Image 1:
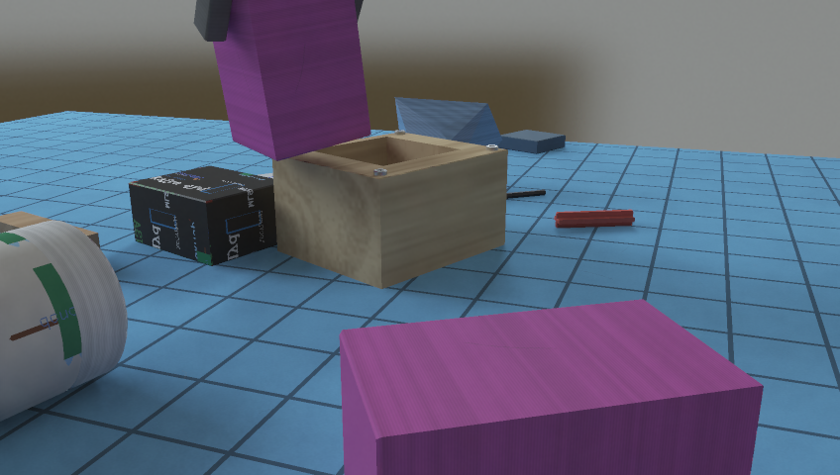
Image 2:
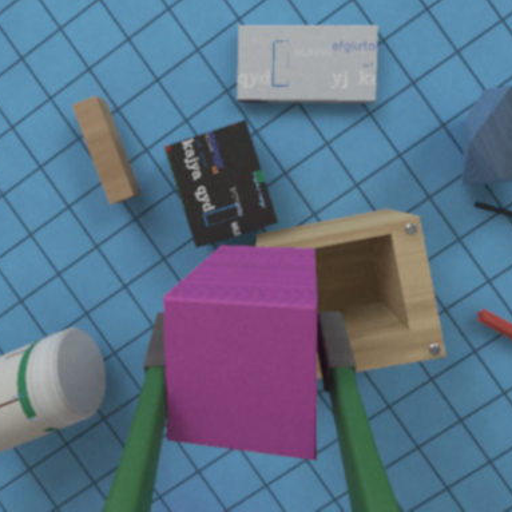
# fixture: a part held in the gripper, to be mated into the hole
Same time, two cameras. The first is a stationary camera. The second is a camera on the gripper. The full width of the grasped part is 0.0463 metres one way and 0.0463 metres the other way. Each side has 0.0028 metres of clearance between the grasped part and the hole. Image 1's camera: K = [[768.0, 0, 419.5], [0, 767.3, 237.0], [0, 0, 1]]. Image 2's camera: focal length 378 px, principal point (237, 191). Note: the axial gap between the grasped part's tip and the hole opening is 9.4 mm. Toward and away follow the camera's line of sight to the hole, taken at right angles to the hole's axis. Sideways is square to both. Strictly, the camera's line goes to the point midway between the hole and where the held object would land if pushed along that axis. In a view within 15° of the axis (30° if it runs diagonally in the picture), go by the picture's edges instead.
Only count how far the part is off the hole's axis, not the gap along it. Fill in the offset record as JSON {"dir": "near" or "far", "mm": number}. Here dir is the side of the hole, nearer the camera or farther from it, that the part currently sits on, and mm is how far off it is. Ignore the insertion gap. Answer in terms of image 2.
{"dir": "near", "mm": 19}
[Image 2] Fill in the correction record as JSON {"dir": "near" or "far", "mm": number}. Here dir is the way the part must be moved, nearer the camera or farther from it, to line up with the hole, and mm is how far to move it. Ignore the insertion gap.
{"dir": "far", "mm": 19}
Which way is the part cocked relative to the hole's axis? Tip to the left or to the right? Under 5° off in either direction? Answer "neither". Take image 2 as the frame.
Right
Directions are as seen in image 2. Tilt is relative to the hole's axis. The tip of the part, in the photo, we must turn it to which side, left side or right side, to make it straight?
left
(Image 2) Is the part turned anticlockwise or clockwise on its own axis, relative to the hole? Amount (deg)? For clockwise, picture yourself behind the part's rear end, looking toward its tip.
Clockwise, 11°
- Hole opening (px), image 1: (385, 149)
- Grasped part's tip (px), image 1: (301, 139)
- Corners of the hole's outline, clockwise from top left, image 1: (308, 150), (386, 136), (461, 149), (383, 166)
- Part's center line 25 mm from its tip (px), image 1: (292, 83)
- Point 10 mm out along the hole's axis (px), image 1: (384, 129)
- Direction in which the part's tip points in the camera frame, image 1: [0.10, 0.91, 0.39]
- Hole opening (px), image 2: (350, 291)
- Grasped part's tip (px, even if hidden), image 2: (267, 292)
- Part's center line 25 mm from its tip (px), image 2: (260, 311)
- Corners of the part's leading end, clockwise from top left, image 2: (223, 246), (312, 249), (312, 339), (224, 332)
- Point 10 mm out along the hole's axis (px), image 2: (355, 298)
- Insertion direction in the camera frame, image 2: [0.05, -0.04, 1.00]
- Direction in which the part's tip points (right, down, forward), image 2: [0.19, -0.07, 0.98]
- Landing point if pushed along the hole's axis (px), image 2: (266, 286)
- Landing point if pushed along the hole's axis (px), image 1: (302, 159)
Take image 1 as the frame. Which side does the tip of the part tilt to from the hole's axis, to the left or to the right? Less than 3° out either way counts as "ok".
Right
